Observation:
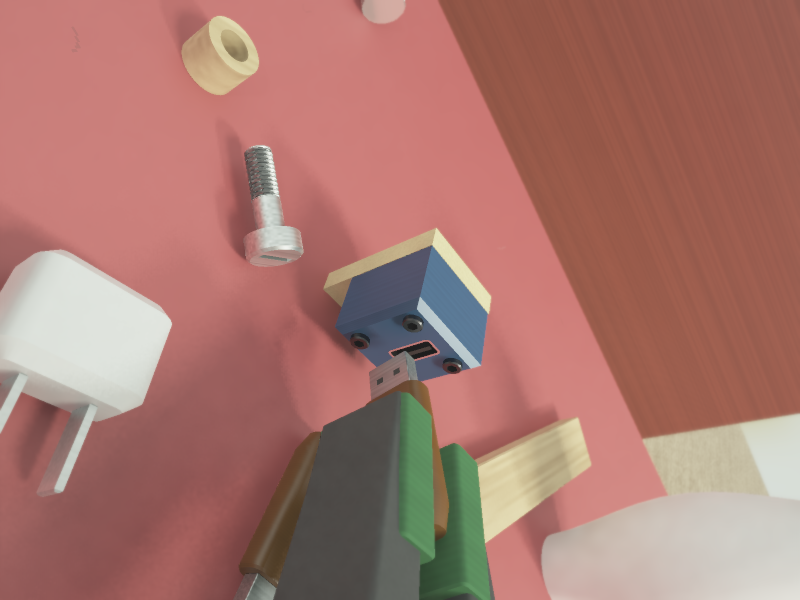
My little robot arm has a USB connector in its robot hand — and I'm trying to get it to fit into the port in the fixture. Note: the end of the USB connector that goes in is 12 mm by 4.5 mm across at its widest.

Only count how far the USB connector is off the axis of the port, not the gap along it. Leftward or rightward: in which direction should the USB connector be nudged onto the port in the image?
Rightward
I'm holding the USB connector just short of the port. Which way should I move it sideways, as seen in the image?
Right.
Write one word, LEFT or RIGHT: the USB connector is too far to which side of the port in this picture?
LEFT
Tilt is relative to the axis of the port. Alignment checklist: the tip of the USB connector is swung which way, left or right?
left
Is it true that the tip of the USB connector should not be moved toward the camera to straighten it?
No
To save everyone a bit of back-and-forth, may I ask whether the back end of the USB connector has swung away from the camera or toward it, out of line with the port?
Toward
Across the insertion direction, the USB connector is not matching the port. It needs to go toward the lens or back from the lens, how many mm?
Back from the lens, 1.0 mm.
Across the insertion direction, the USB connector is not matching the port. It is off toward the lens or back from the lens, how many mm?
Toward the lens, 1.0 mm.
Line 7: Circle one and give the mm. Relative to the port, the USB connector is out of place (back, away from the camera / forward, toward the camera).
Forward, toward the camera, 1.0 mm
